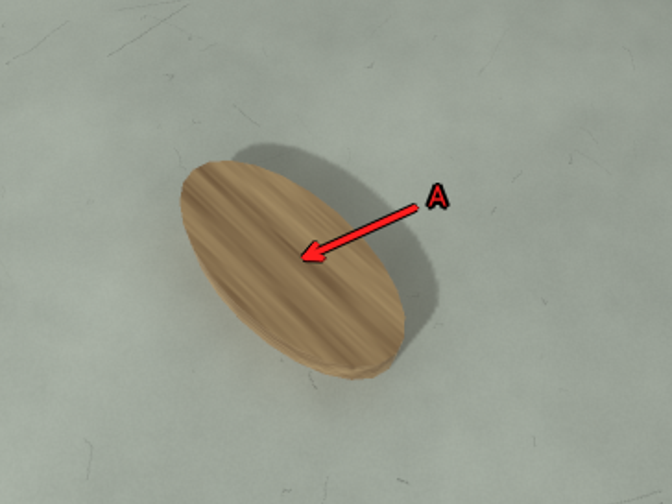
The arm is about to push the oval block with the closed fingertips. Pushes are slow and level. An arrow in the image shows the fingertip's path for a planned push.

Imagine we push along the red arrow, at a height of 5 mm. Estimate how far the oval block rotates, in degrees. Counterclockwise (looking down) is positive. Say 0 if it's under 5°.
0

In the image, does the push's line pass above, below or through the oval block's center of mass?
Through it

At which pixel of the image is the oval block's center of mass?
(289, 266)

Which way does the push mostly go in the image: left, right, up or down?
left
